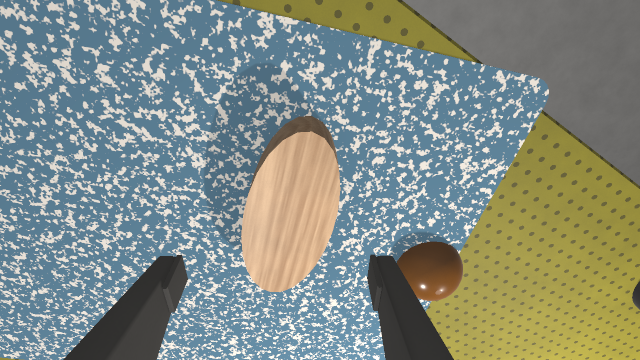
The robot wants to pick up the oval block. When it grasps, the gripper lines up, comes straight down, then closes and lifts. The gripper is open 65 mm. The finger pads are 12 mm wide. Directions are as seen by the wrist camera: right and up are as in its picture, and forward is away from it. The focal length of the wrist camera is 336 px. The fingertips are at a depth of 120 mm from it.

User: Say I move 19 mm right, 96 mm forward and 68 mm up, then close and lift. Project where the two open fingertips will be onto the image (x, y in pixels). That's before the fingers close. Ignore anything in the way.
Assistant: (275, 122) and (376, 123)

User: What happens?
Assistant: A finger catches its edge, and pushes it aside.

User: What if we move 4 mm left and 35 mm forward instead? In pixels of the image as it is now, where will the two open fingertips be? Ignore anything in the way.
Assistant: (207, 246) and (348, 246)

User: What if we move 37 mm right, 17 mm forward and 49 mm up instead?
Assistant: (295, 133) and (454, 135)

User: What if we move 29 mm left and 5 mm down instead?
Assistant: (104, 280) and (289, 279)

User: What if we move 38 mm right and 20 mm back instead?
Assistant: (286, 284) and (502, 283)

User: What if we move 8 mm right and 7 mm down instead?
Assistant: (207, 287) and (389, 286)

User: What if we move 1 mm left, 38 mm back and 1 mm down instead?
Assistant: (119, 312) and (388, 310)

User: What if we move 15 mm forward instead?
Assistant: (200, 256) and (363, 256)
